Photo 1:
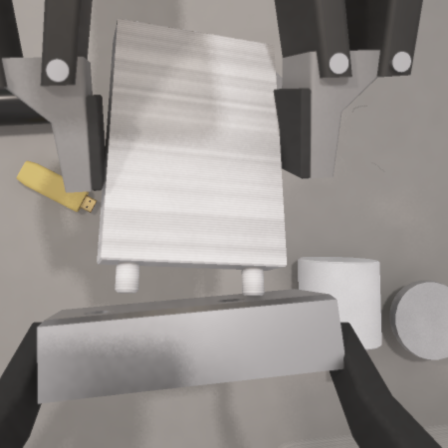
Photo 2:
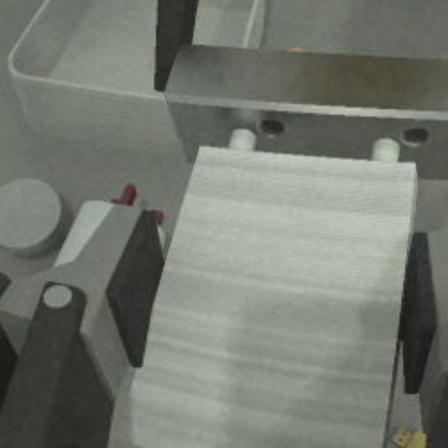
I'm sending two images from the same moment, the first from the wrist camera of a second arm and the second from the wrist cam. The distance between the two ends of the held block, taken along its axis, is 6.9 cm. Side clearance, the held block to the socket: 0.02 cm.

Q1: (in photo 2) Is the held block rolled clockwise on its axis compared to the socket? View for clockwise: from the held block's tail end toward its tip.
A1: no
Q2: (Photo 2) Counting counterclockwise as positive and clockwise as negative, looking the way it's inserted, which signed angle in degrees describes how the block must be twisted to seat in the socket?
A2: -9°
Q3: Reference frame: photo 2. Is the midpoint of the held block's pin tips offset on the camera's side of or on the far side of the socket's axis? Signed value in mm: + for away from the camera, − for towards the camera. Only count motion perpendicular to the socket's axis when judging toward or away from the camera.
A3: 0
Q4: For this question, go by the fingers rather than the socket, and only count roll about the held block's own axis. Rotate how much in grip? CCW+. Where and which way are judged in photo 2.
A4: -10°
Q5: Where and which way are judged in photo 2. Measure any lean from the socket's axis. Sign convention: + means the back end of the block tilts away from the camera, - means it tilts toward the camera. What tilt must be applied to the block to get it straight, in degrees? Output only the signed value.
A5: -6
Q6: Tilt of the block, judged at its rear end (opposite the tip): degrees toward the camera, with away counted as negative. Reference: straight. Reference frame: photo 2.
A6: -6°
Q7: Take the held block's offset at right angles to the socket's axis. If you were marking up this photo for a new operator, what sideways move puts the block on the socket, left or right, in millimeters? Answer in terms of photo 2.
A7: Right, 6 mm
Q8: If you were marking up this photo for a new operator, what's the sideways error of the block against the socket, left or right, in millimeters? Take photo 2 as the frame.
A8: Left, 6 mm
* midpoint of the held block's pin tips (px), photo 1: (192, 294)
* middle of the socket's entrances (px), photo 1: (165, 306)
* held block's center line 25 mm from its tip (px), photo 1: (192, 191)
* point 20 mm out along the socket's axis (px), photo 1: (160, 220)
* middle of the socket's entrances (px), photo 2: (344, 134)
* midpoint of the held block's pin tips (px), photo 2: (313, 139)
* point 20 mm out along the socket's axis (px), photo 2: (339, 216)
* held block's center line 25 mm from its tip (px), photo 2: (291, 249)
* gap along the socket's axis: 2 mm
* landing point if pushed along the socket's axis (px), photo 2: (314, 130)
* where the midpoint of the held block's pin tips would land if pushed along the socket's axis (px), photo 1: (192, 303)
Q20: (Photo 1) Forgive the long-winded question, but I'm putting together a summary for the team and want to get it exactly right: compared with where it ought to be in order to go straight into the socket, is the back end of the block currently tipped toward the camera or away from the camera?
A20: Away
